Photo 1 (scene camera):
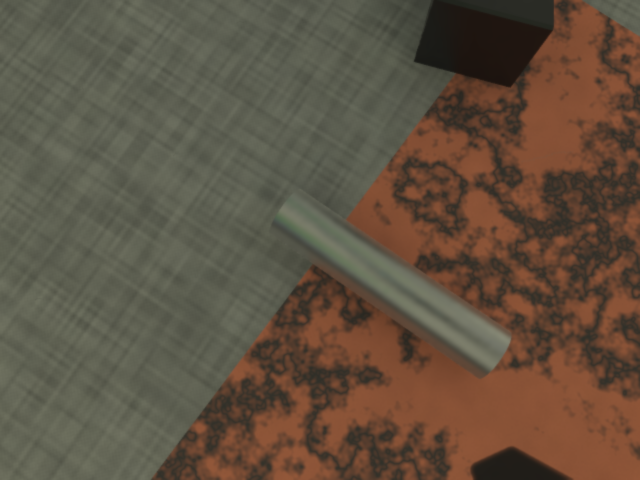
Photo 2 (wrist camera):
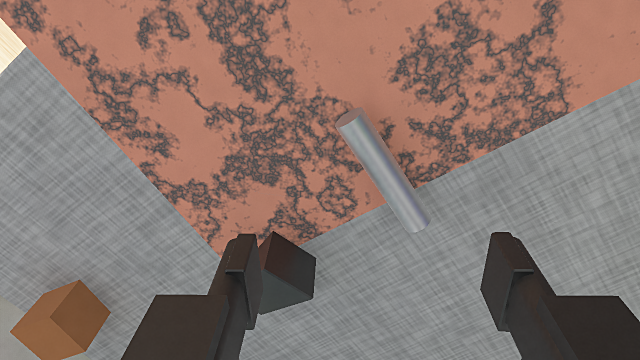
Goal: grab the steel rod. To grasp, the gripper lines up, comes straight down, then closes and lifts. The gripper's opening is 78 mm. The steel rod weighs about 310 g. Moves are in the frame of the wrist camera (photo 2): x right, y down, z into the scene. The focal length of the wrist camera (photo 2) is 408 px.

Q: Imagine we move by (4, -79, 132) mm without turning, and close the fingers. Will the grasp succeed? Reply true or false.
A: false

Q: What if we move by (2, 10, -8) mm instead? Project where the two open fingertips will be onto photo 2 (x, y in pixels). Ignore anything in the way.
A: (264, 298) and (502, 298)

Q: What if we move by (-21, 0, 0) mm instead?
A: (202, 262) and (425, 262)

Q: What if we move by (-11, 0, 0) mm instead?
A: (230, 262) and (453, 262)
